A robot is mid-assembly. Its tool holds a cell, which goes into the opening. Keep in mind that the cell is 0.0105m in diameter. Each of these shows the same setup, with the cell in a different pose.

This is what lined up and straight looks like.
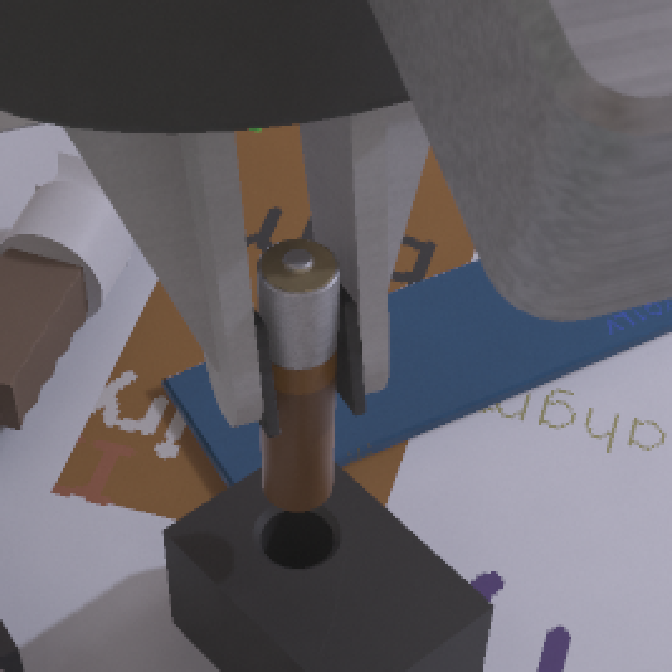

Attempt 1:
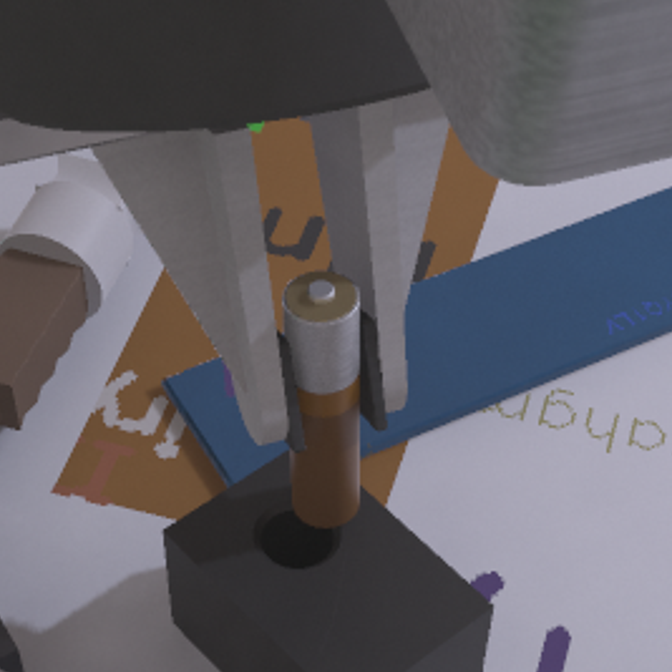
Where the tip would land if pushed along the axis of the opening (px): [325, 504]
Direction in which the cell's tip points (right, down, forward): [0.00, 0.58, 0.82]
